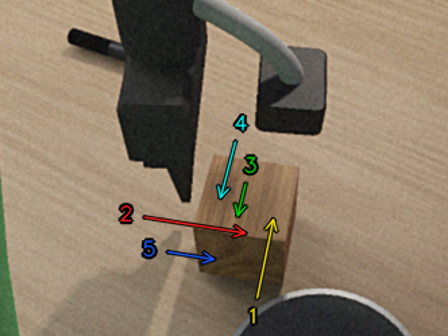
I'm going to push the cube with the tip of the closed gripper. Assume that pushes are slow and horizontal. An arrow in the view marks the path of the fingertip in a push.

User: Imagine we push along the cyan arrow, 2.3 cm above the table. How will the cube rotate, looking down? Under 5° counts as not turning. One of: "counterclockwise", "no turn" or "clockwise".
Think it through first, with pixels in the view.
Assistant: The push goes from [235, 141] to [220, 197].
In the view, it goes mostly down.
The center of mass is at [248, 220]. Projected to the push's height, it's at [248, 226].
The push's line passes left of the center of mass.
Pushing down, left of the center of mass, turns it counterclockwise.
Answer: counterclockwise
